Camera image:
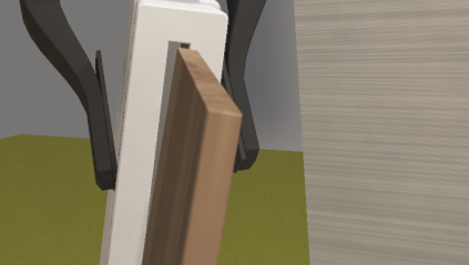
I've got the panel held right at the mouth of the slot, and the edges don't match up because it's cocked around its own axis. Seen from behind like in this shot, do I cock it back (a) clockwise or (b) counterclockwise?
b

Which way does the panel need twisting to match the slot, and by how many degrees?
Counterclockwise, 3°
